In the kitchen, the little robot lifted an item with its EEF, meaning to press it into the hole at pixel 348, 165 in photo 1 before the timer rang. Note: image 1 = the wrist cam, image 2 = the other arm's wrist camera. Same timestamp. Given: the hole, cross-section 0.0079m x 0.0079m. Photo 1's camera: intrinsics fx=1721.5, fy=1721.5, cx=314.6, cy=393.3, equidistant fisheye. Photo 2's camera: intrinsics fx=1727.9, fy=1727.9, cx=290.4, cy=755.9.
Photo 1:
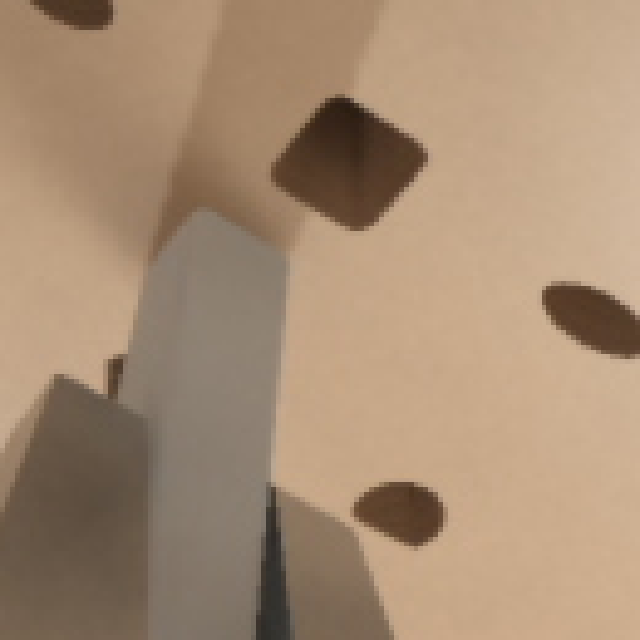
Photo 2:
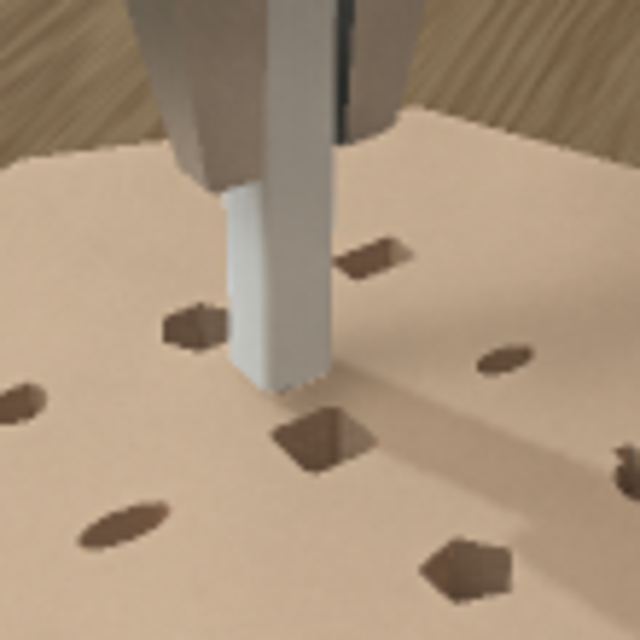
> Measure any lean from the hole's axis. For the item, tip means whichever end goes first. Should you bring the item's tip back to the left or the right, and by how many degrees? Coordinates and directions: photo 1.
The left, 2°

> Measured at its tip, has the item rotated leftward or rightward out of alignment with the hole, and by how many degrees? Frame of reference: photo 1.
Rightward, 2°

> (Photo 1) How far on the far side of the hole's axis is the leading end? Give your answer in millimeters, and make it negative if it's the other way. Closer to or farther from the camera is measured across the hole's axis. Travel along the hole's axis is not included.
8.0

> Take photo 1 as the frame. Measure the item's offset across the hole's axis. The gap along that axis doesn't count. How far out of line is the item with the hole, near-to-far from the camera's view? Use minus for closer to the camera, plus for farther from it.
+8.0 mm
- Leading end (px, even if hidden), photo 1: (216,268)
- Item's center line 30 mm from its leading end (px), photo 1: (167,587)
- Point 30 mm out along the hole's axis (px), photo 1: (358,485)
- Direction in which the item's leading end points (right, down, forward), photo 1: [0.04, -0.61, 0.79]
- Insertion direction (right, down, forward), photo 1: [0.00, -0.63, 0.78]
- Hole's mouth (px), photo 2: (323,438)
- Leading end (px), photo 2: (280,368)
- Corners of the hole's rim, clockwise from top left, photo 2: (264,433), (335,402), (384,444), (311,476)
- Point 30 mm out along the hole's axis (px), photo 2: (311,130)
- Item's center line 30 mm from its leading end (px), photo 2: (277,59)
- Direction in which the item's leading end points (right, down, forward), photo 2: [0.01, 0.69, 0.72]
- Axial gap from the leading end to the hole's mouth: 0.3 mm
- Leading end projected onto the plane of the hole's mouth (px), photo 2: (280,371)
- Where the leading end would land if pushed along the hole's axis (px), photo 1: (216,265)
